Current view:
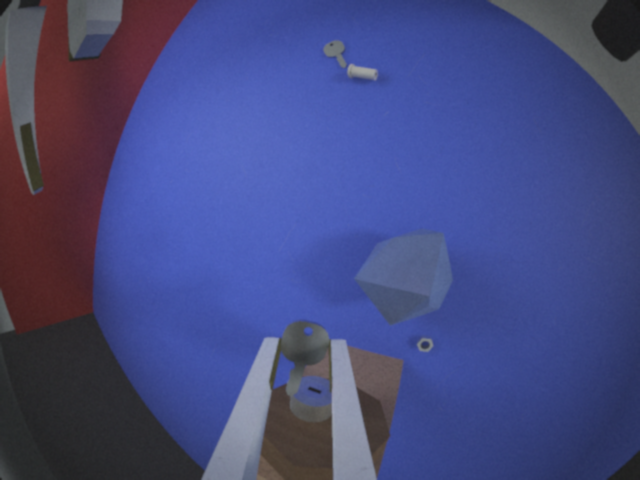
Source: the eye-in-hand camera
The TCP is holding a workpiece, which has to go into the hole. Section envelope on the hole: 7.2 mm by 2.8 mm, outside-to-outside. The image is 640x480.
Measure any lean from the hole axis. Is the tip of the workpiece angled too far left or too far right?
Too far left
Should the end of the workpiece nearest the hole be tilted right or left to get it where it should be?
right
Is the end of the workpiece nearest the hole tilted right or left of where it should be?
left
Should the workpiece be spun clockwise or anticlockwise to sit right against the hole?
clockwise
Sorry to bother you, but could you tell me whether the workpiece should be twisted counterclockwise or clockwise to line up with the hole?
Clockwise
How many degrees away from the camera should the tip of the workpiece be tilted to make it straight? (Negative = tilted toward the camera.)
11°
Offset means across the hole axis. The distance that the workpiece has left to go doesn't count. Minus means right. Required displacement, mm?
-12 mm
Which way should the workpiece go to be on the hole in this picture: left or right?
right
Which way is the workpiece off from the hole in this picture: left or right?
left
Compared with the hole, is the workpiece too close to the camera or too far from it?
Too close
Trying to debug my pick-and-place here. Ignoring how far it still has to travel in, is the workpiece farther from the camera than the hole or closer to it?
Closer
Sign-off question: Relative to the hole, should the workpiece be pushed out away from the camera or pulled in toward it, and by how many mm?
Out away from the camera, 6 mm
